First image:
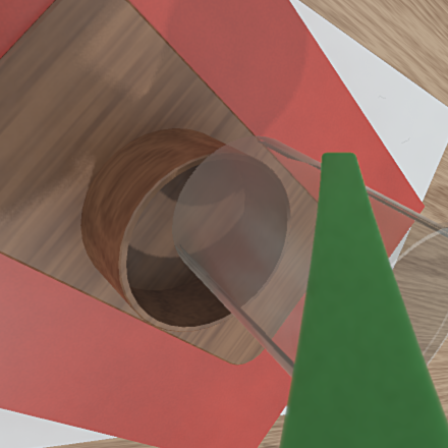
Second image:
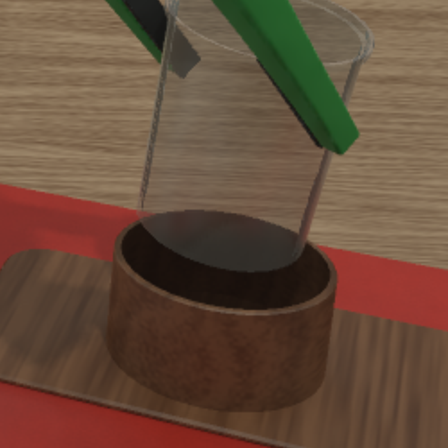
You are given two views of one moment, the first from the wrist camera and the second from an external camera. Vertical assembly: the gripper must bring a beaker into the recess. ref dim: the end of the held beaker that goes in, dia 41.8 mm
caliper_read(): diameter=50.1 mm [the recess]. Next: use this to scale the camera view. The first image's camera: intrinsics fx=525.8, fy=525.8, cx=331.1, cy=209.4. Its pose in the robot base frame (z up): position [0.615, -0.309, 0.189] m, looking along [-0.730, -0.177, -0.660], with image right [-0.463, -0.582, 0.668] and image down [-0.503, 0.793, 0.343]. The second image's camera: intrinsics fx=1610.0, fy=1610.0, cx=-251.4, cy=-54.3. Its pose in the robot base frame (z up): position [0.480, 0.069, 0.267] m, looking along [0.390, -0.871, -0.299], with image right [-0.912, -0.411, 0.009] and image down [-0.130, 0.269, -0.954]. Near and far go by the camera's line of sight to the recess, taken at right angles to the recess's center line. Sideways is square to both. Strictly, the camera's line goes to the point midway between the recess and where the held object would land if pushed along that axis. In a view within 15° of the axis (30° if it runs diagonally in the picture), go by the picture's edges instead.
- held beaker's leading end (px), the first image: (241, 207)
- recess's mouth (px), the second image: (224, 258)
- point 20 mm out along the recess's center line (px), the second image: (231, 184)
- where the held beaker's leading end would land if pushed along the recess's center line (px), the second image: (218, 234)

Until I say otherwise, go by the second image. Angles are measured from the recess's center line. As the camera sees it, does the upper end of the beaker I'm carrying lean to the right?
Yes

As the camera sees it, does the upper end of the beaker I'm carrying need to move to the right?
No

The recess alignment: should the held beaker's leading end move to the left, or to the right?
right

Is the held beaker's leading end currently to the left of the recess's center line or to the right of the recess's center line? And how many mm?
left, 2 mm
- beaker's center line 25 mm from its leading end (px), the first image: (301, 252)
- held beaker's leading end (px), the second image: (219, 224)
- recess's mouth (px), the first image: (215, 246)

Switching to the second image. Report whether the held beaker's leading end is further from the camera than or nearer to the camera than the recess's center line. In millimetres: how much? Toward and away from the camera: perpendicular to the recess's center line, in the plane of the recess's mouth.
further, 13 mm

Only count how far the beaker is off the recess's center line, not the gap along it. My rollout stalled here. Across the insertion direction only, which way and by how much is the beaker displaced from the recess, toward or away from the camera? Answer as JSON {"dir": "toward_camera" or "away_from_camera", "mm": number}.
{"dir": "away_from_camera", "mm": 13}

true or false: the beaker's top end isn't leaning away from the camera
true

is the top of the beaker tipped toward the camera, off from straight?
yes
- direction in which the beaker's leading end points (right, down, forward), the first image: [-0.68, -0.44, 0.58]
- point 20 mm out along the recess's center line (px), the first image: (257, 276)
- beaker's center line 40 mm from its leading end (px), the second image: (252, 86)
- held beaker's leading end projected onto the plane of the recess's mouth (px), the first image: (236, 204)

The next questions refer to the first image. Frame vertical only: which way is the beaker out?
Toward the top

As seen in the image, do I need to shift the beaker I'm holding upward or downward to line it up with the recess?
downward
